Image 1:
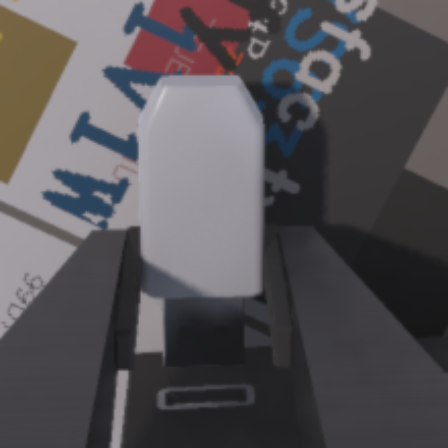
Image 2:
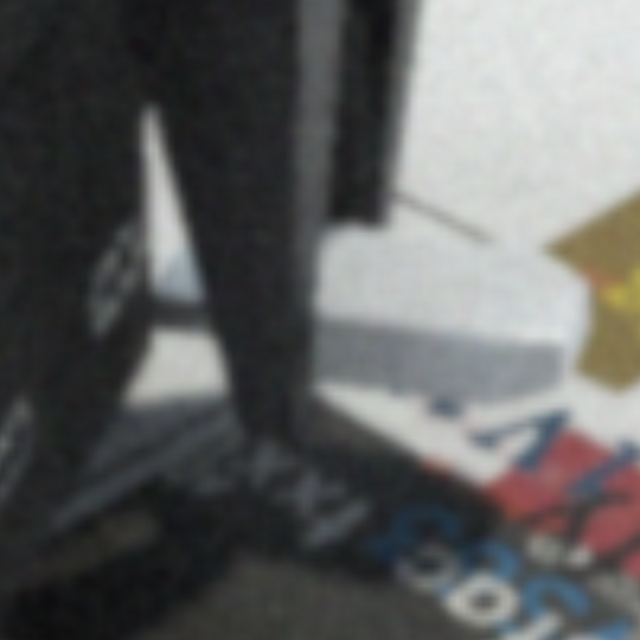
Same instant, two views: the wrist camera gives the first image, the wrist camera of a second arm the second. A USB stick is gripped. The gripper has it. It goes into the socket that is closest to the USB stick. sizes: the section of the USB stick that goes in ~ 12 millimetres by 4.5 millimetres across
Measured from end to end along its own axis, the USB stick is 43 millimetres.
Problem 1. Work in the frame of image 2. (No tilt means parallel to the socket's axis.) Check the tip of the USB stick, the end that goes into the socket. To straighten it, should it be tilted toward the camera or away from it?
Toward the camera
